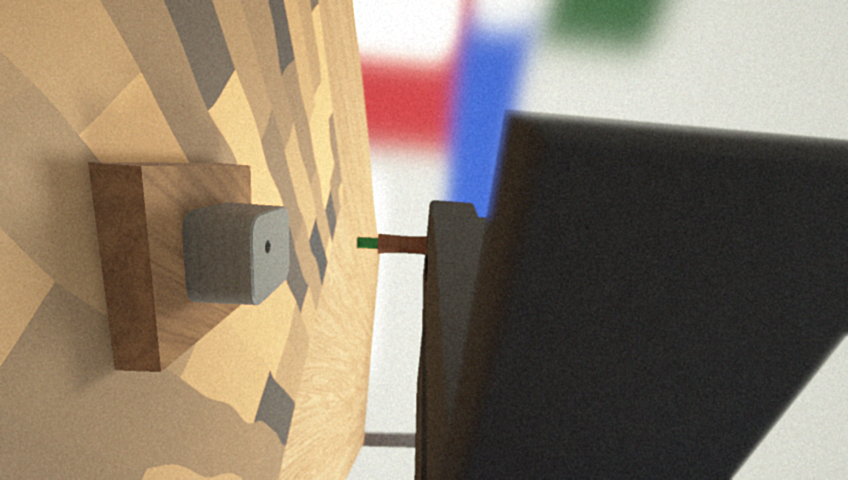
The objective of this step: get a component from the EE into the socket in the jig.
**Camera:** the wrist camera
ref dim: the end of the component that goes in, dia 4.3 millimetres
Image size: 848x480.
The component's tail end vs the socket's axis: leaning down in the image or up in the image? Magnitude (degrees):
1 degree up

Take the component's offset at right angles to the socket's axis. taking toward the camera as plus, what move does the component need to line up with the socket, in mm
+4.5 mm

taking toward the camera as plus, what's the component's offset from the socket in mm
-4.5 mm
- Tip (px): (356, 242)
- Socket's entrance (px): (267, 246)
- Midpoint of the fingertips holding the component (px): (447, 242)
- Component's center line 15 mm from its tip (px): (397, 244)
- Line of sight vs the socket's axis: 69 degrees
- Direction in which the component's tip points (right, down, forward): [-0.99, -0.05, -0.11]
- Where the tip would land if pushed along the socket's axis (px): (273, 237)
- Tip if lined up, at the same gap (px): (354, 251)
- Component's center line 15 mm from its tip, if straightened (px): (397, 245)
